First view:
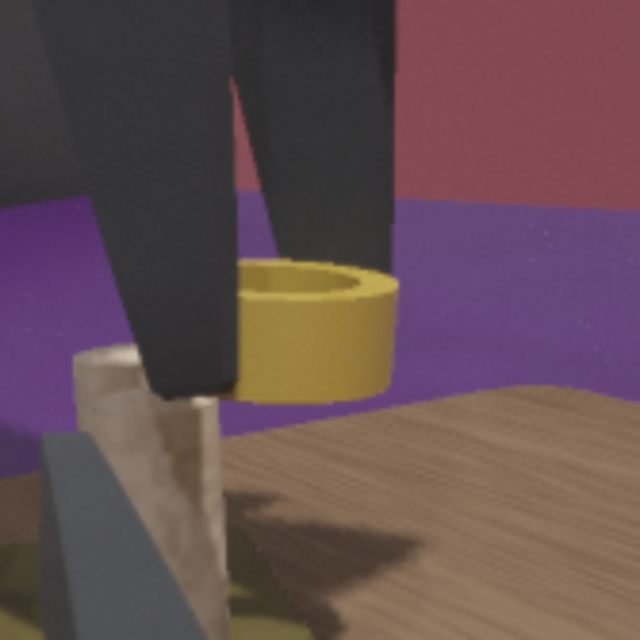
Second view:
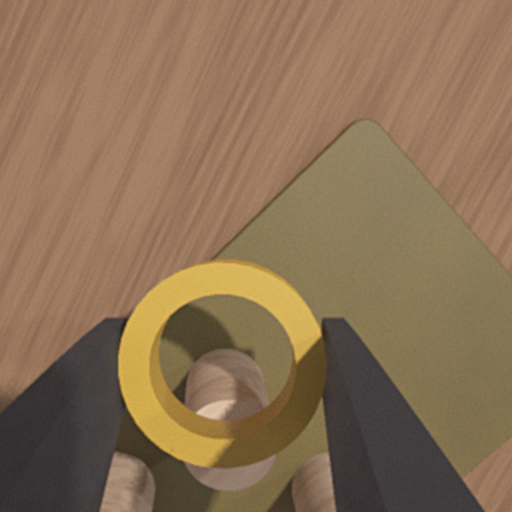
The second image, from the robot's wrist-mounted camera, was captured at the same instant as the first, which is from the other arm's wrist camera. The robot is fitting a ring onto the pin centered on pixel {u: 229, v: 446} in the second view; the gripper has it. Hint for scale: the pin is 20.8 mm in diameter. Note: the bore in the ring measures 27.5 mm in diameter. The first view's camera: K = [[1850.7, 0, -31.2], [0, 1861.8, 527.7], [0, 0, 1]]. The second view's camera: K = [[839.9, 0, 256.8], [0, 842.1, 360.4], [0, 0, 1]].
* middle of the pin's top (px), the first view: (154, 400)
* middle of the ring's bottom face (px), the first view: (265, 377)
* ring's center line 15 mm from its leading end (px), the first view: (271, 282)
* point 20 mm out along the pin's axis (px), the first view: (147, 279)
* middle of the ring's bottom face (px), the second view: (225, 354)
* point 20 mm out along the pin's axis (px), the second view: (231, 481)
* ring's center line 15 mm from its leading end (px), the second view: (222, 367)
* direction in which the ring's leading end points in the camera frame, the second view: [0.00, -0.16, 0.99]
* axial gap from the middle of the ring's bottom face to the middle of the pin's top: 5 mm
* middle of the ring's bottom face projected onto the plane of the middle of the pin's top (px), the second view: (225, 348)
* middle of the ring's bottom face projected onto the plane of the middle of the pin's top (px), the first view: (267, 409)
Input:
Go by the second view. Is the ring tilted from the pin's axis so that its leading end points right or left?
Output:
right
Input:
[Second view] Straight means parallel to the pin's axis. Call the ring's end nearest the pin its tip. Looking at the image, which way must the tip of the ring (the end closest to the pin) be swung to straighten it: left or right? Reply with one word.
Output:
left
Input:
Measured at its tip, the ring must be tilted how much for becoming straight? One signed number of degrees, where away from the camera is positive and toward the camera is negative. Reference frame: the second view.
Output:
-5°
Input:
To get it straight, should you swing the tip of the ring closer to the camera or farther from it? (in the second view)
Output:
closer
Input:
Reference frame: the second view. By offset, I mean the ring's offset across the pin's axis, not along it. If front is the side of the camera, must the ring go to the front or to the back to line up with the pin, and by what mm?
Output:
To the back, 22 mm.
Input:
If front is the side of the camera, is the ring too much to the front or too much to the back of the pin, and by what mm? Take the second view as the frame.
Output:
Too much to the front, 22 mm.
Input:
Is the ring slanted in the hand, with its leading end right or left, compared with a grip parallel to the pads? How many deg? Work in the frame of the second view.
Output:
0°
